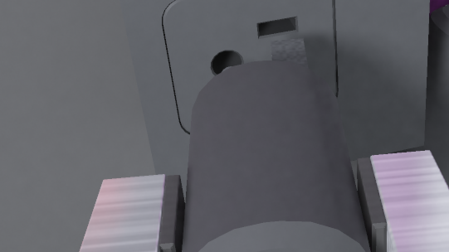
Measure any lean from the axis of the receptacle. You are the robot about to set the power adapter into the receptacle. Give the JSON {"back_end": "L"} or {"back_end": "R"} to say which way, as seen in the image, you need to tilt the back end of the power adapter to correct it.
{"back_end": "R"}
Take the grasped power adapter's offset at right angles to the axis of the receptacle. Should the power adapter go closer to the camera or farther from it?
Farther
